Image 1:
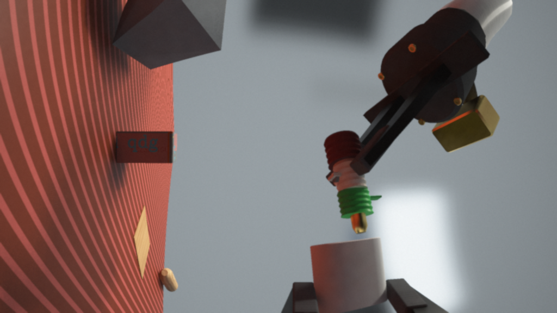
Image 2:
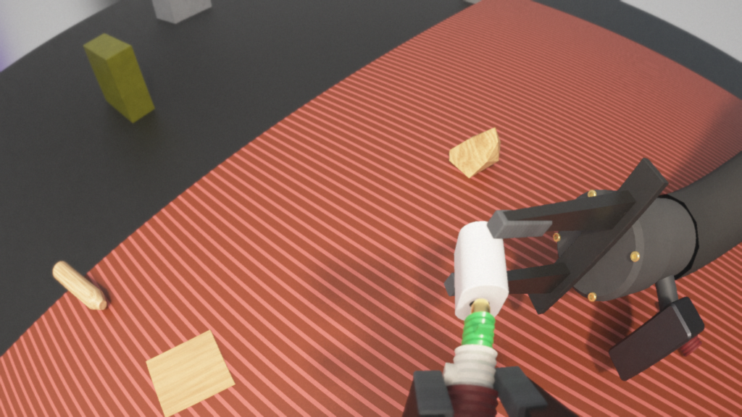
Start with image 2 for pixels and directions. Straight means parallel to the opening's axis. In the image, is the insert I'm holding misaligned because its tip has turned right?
Yes

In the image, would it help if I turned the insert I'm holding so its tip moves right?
No

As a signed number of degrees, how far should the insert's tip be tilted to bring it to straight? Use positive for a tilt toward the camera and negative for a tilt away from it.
+2°

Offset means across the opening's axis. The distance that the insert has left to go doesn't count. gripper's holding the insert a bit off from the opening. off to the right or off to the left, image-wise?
to the right

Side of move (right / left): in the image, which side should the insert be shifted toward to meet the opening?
Left

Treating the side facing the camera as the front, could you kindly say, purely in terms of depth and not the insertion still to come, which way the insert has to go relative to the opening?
Toward the back

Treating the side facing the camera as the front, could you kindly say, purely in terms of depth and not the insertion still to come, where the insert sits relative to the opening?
In front of it
